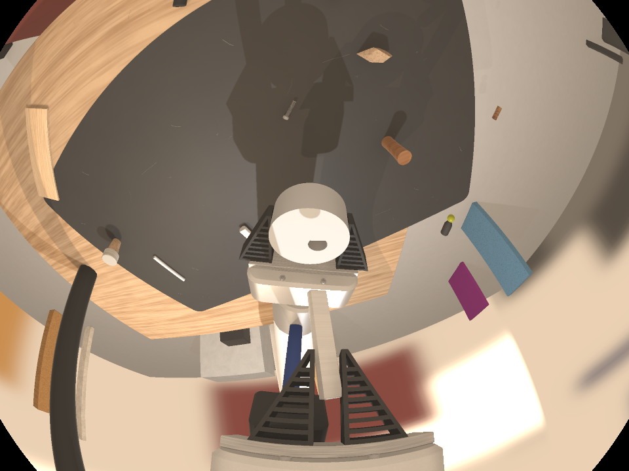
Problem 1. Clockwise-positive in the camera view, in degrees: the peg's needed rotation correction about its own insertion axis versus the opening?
-18°
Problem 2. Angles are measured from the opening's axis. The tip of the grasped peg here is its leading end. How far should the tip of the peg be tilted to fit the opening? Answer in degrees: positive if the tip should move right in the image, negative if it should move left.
+7°
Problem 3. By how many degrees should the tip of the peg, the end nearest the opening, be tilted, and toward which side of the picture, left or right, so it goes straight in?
7° to the right
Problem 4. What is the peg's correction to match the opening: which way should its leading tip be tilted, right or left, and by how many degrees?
Right, 7 degrees
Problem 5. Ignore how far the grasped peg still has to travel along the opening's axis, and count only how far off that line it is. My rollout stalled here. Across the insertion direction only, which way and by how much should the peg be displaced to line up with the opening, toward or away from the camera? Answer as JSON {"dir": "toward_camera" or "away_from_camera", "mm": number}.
{"dir": "toward_camera", "mm": 4.1}
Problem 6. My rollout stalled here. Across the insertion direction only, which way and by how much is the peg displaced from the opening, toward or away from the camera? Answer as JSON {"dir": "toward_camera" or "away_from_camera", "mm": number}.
{"dir": "away_from_camera", "mm": 4.1}
